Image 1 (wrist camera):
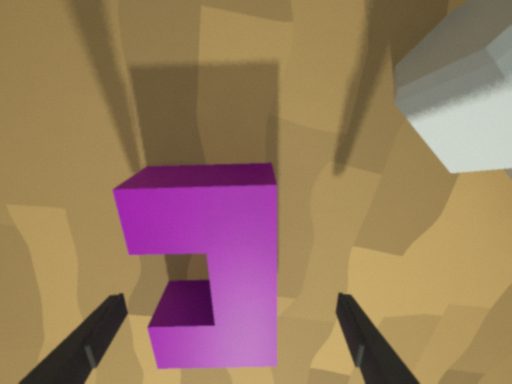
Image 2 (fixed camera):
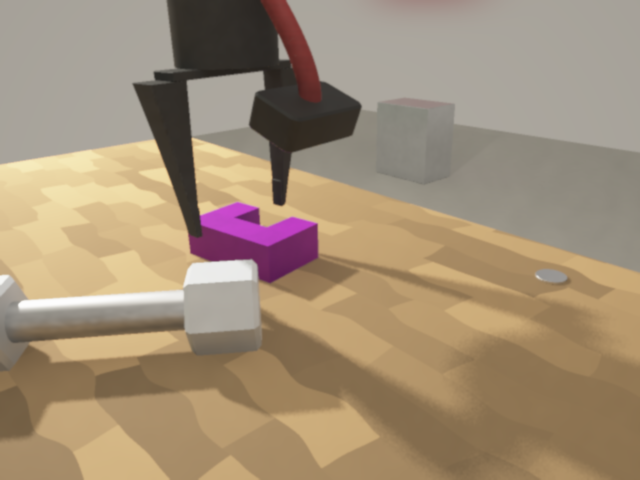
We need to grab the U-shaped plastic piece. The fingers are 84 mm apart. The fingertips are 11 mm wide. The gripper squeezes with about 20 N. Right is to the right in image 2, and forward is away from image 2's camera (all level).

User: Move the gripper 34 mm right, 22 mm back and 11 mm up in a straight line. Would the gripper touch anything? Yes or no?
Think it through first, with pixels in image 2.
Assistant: Path of the gripper's tip: (240, 219) to (280, 215)
Height above the table: 35 mm to 46 mm
Nothing is in the way.
Answer: No
